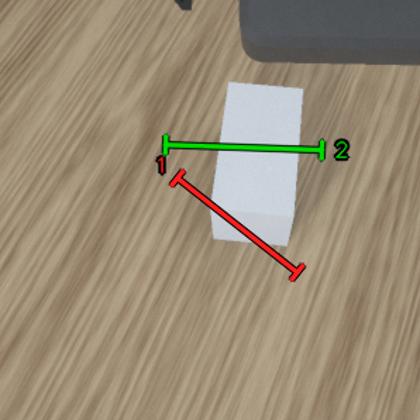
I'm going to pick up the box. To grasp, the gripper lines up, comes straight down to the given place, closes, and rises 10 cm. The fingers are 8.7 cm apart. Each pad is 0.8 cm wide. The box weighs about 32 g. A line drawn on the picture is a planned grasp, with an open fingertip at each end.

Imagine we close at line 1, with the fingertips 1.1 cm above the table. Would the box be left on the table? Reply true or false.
true
